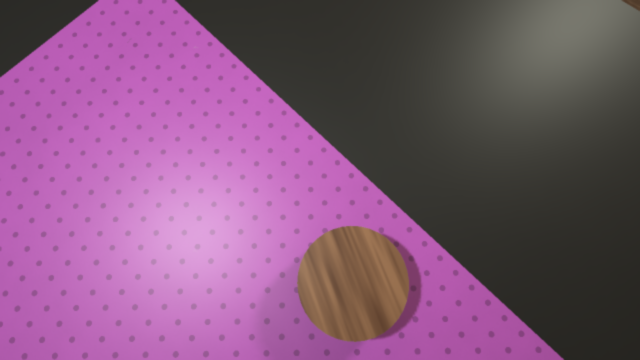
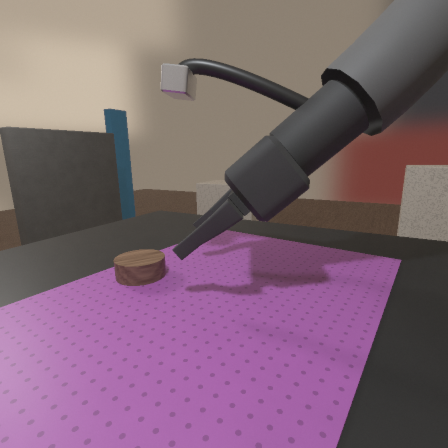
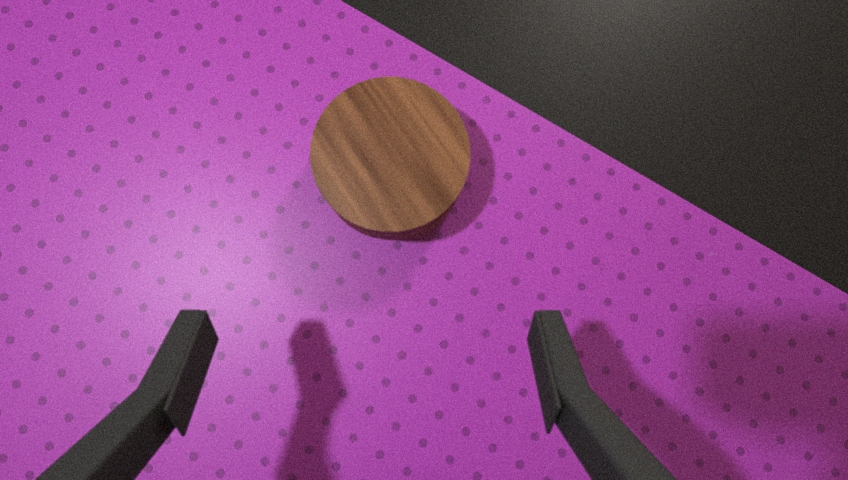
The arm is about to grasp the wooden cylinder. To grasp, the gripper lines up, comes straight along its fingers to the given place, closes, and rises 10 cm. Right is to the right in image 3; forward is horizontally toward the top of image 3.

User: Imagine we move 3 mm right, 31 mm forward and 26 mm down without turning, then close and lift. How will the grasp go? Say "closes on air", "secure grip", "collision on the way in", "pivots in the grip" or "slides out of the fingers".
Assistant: slides out of the fingers

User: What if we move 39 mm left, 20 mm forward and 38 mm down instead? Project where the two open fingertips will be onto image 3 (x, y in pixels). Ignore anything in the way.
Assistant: (146, 263) and (395, 264)

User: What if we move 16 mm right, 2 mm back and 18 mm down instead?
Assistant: (289, 329) and (567, 329)
